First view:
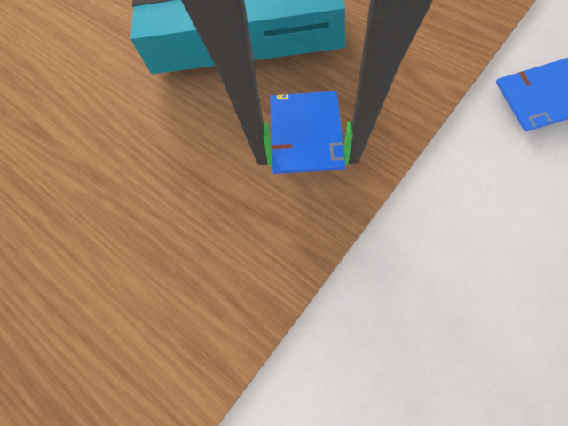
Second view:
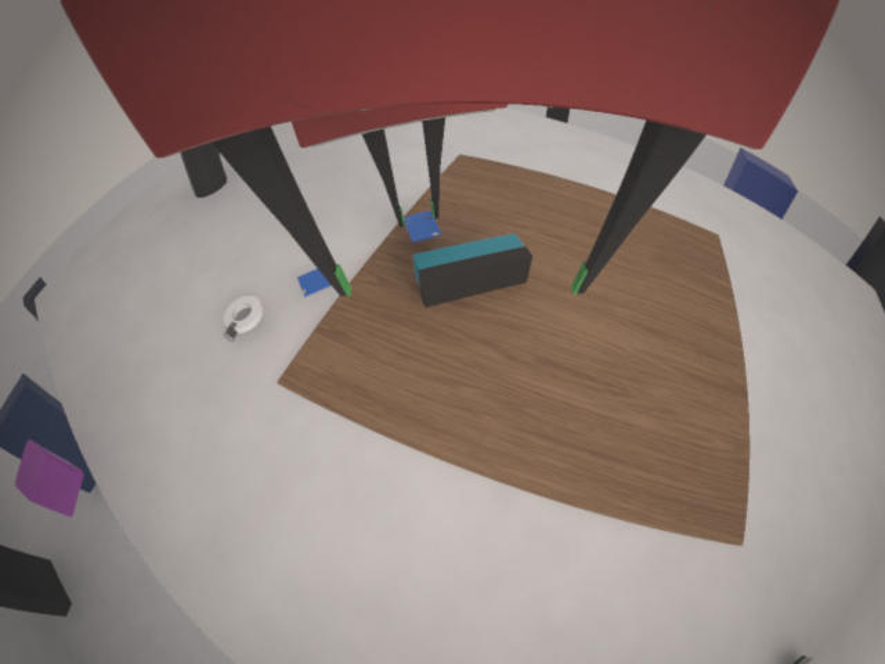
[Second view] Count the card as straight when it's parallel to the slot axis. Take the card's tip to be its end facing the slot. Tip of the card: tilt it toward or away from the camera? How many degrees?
Toward, 2.8°

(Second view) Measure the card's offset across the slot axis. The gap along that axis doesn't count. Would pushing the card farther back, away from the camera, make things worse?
Yes

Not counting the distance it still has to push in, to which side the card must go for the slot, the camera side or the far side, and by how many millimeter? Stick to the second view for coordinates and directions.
To the camera side, 3.4 mm.

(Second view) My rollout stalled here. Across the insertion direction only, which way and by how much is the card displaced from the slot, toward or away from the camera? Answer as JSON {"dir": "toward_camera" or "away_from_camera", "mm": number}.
{"dir": "away_from_camera", "mm": 3.4}

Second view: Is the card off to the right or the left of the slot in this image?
The left

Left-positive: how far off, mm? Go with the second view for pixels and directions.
1.5 mm
